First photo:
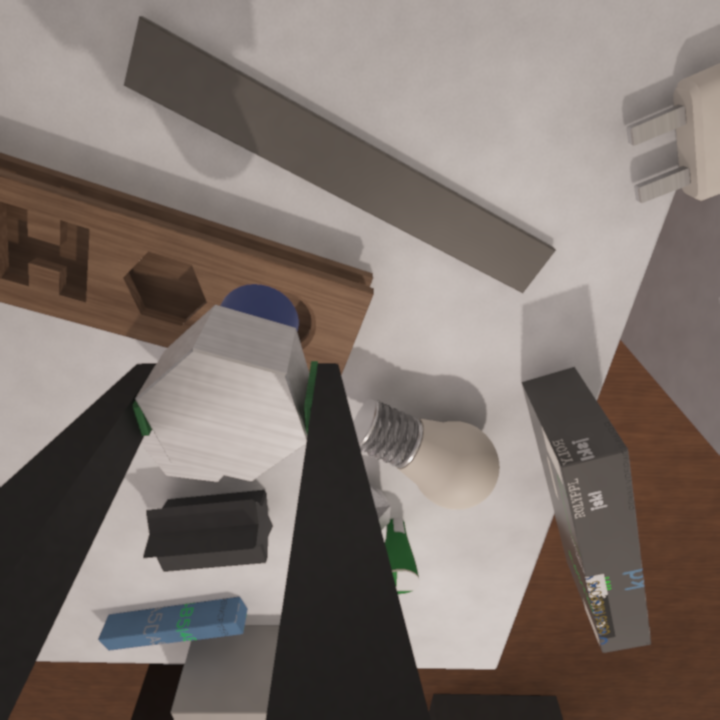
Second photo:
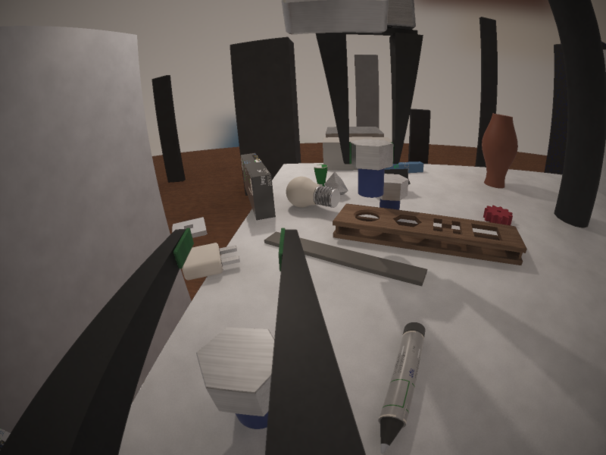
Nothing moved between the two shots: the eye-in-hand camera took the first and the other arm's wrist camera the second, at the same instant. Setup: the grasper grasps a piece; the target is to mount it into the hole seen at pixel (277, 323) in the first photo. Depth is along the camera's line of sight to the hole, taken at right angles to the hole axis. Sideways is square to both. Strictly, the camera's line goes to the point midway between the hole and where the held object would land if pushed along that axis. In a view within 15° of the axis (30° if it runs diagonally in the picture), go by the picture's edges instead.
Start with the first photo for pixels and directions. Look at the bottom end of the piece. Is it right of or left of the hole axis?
Left
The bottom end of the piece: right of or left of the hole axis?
Left
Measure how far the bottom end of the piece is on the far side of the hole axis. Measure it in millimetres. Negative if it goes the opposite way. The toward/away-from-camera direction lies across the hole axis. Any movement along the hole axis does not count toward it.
-18
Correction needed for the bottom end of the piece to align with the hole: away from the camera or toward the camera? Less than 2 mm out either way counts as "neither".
Away
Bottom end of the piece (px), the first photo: (258, 320)
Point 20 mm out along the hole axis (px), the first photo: (270, 349)
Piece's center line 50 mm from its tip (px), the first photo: (226, 417)
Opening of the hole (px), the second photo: (367, 215)
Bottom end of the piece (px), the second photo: (370, 193)
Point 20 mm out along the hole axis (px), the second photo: (368, 198)
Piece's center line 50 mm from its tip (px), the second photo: (371, 144)
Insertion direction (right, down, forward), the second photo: [0.06, 0.89, 0.45]
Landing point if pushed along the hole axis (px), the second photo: (369, 222)
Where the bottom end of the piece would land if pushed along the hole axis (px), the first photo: (273, 278)
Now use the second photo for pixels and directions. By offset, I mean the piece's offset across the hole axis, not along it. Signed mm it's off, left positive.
-3 mm
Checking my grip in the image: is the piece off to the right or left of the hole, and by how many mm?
Right, 3 mm
